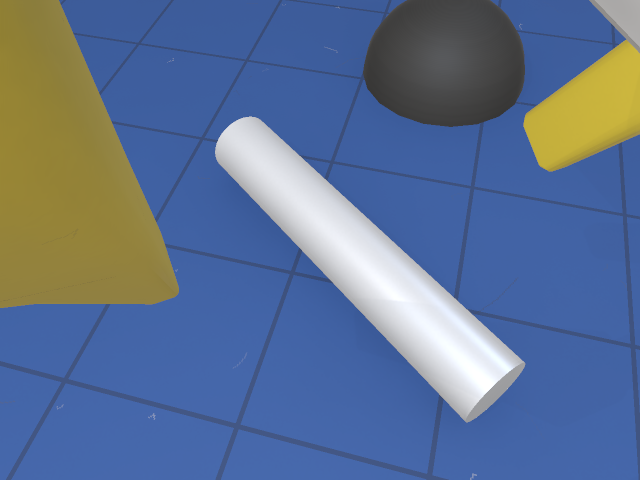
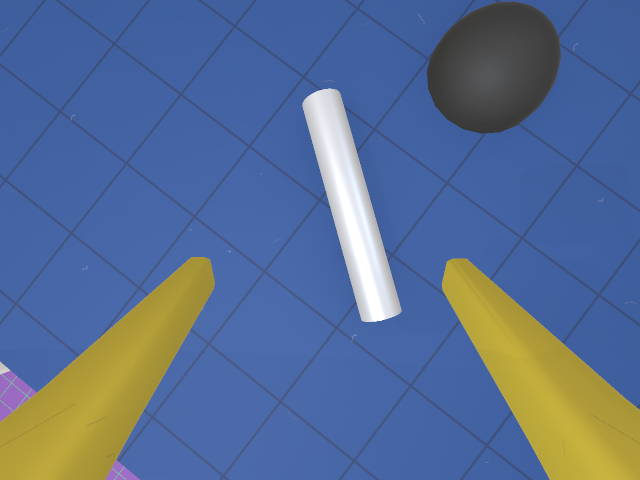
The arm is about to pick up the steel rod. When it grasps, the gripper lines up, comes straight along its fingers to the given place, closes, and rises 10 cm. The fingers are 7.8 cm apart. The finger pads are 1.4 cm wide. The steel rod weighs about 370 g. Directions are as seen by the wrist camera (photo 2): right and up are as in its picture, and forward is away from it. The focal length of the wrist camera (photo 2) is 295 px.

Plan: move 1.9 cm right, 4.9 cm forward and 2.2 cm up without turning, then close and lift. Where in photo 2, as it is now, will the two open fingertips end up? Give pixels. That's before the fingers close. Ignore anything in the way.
(284, 217) and (439, 218)

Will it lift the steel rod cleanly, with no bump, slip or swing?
No

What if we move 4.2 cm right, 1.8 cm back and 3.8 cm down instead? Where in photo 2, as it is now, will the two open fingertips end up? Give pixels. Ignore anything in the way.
(339, 414) and (625, 419)
